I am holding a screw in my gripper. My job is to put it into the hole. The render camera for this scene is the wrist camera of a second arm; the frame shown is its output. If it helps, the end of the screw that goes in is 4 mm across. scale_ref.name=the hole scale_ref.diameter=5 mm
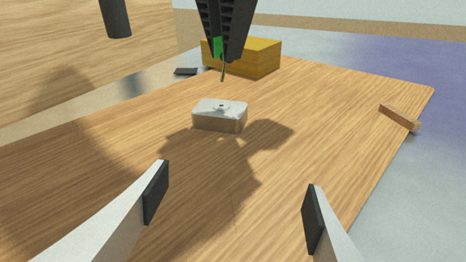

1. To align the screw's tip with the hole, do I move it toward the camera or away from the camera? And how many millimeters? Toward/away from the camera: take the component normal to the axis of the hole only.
Hard to tell from this view: probably between 10.0 mm toward and 0.0 mm. I'd look again from closer, or from another side.
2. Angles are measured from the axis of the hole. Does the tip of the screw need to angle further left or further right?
Further right
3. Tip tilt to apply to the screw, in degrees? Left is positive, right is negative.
-13°
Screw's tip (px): [221, 81]
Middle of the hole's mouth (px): [221, 105]
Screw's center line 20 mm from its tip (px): [225, 63]
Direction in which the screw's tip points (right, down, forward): [-0.21, 0.69, 0.69]
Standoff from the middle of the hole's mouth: 25.9 mm
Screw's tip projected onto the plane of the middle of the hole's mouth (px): [222, 104]
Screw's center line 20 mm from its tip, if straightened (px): [220, 61]
